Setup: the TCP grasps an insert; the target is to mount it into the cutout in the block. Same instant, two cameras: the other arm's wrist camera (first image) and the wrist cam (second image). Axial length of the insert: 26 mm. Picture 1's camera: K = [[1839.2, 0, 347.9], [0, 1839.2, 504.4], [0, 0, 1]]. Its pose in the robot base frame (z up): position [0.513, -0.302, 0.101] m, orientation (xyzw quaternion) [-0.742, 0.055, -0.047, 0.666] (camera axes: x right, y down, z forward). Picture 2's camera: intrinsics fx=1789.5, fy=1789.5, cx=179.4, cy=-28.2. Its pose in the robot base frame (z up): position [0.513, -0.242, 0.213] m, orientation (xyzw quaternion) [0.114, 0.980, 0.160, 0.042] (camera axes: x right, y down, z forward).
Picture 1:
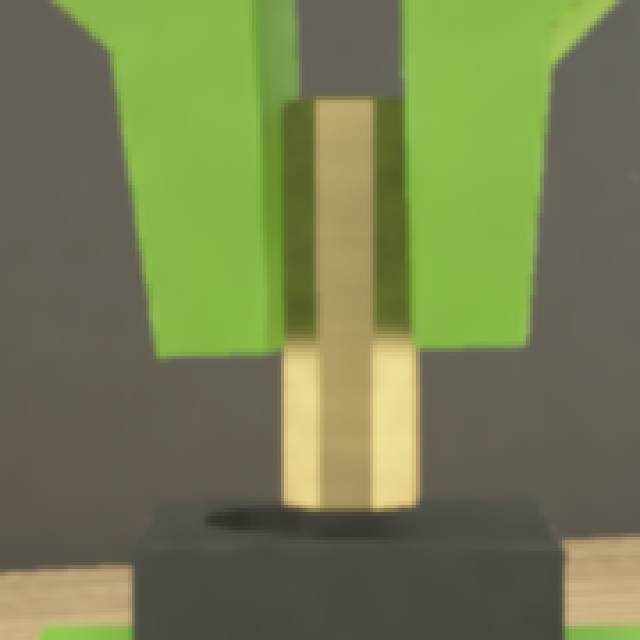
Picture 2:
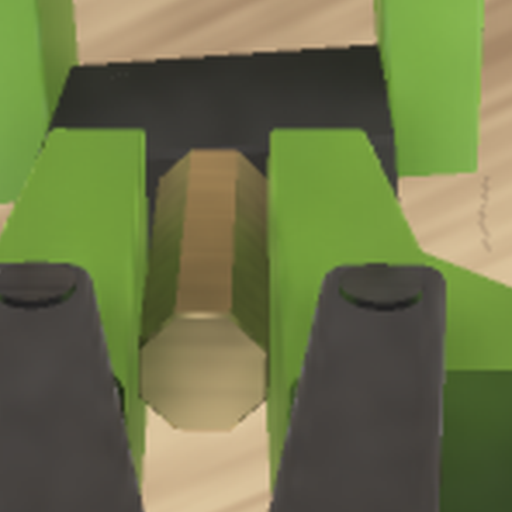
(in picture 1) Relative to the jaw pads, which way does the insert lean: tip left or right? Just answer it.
Left

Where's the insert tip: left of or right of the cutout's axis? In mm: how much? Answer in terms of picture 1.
Right, 5.5 mm

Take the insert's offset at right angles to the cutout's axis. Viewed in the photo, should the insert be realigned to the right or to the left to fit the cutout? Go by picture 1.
Left

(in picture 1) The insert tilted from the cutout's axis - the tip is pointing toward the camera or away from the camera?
Toward

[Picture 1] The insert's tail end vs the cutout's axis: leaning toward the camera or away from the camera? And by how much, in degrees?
Away, 3°

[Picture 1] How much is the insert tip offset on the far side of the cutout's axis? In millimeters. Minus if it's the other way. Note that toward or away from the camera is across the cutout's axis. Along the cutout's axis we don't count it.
-4.9

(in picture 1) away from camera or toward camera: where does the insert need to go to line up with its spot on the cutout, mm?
away from camera, 4.9 mm
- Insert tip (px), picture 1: (351, 503)
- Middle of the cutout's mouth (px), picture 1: (270, 518)
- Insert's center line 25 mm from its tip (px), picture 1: (350, 116)
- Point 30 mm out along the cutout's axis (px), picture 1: (266, 69)
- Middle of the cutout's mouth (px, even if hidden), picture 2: (291, 242)
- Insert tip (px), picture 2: (214, 199)
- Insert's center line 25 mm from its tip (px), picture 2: (203, 366)
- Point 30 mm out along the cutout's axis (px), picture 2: (293, 435)
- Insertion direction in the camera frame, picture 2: [0.05, -0.26, 0.97]
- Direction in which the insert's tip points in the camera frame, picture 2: [0.05, -0.31, 0.95]
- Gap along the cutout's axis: 1.9 mm
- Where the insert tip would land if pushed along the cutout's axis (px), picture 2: (215, 190)
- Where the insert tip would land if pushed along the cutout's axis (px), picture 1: (351, 532)

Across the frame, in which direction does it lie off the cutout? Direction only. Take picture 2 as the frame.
left

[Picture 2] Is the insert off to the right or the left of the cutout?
It's off to the left.
